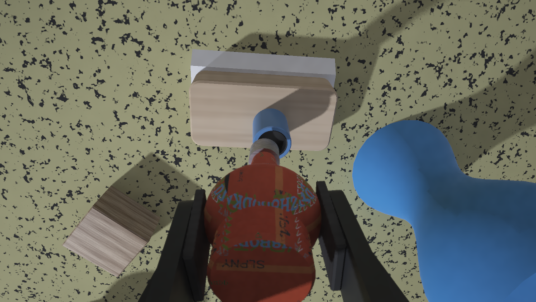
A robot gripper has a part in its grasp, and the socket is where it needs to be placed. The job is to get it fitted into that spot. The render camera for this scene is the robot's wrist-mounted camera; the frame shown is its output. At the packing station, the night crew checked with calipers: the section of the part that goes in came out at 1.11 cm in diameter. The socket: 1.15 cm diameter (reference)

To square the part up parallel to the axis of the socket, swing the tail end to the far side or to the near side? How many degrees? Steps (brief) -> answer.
Tip at (264, 151)
50 mm back along its center line: (262, 237)
If it were straight, that would be at (271, 252)
The difference has a component of 14.2 px to the near side
At about 2.97 px/mm, that's 14.2 / 2.97 = 4.8 mm
Its tail end leans asin(4.8 / 50) = 6° that way, so its tip points to the far side
Answer: far side, 6°
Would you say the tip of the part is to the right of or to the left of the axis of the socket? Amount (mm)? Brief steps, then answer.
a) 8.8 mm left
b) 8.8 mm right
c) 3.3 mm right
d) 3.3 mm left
Tip at (264, 151), socket at (272, 144)
Gap along the axis ≈ 8.6 mm
Pushed straight in, it lands at (263, 140)
Its miss has a component of 8.2 px left
Scale that way ≈ 2.46 px/mm
Offset = 8.2 / 2.46 = 3.3 mm
Answer: d
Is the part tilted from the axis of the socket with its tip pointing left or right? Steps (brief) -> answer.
Tip at (264, 151)
50 mm back along its center line: (262, 237)
If it were straight, that would be at (271, 252)
The difference has a component of 7.4 px left
At about 4.11 px/mm, that's 7.4 / 4.11 = 1.8 mm
Its tail end leans asin(1.8 / 50) = 2° that way, so its tip points right
Answer: right
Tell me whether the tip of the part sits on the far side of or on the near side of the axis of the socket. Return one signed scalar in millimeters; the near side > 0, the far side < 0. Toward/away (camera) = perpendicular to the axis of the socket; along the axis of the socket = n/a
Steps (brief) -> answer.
Tip at (264, 151), socket at (272, 144)
Gap along the axis ≈ 8.6 mm
Pushed straight in, it lands at (263, 140)
Its miss has a component of 4.4 px to the near side
Scale that way ≈ 2.17 px/mm
Offset = 4.4 / 2.17 = 2.0 mm
Answer: 2.0
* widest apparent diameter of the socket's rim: 28 px
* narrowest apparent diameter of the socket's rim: 25 px
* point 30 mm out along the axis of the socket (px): (277, 188)
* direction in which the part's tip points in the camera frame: [0.00, -0.41, 0.91]
